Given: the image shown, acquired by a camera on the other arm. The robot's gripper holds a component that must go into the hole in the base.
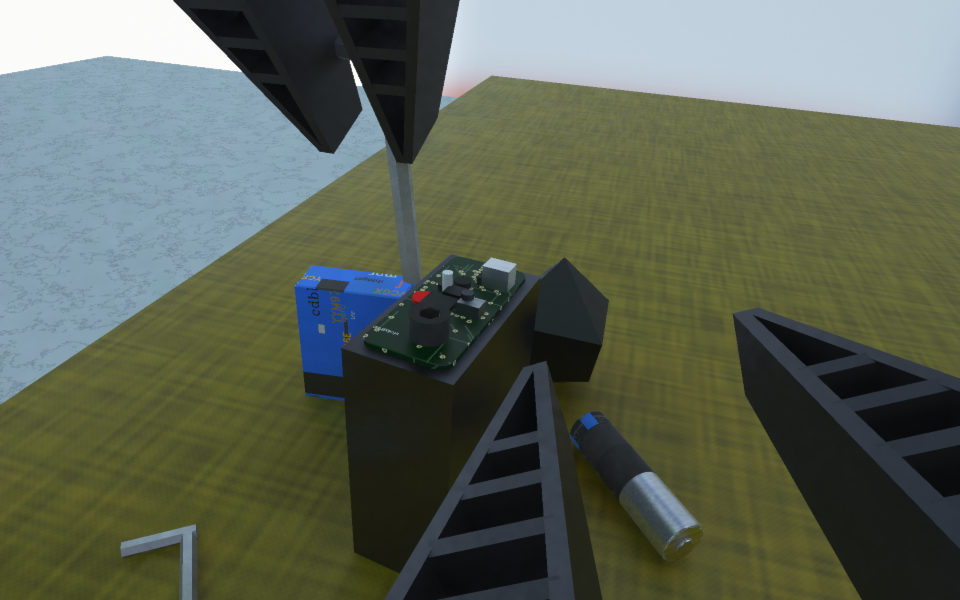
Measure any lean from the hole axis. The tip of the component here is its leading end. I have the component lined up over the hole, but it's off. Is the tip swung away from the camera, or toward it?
Away from the camera.
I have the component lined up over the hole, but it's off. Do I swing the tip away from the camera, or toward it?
Toward the camera.
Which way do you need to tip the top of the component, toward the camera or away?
away
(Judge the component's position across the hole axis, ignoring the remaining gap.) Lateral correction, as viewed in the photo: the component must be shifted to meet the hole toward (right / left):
Right
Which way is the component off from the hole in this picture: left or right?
left
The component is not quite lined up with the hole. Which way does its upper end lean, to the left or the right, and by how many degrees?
To the left, 5.6°
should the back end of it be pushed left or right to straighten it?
right
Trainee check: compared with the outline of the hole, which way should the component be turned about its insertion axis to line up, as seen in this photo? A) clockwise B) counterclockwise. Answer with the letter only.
B
